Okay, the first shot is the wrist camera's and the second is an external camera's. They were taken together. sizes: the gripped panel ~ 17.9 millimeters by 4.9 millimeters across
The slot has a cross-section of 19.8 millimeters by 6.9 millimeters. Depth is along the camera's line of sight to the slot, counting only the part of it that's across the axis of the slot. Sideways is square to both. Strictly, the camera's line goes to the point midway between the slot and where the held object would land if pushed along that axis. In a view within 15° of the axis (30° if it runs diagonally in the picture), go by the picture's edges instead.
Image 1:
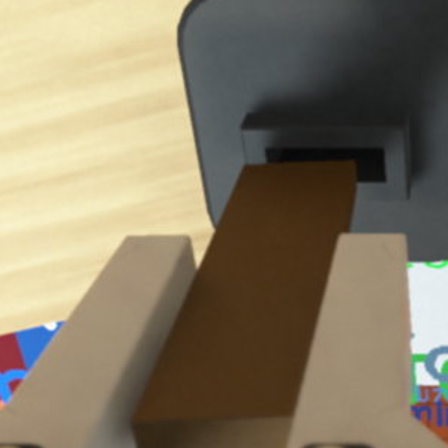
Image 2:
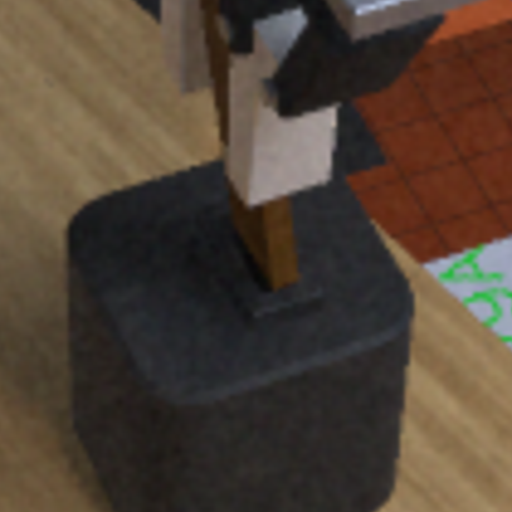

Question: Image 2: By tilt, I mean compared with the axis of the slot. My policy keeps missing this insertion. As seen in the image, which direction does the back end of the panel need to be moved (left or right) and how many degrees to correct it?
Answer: Right, 7 degrees
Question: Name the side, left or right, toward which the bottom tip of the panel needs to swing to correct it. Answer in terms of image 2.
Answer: left
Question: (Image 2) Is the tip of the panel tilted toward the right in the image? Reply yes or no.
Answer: yes
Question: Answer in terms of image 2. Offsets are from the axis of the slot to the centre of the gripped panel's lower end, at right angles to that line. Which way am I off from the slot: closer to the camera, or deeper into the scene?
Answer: Closer to the camera.
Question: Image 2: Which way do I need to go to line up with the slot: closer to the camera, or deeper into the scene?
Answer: Deeper into the scene.
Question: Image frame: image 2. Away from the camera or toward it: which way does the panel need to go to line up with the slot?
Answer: away
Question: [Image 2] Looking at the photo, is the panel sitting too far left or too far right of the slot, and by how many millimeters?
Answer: Too far right, 1.5 mm
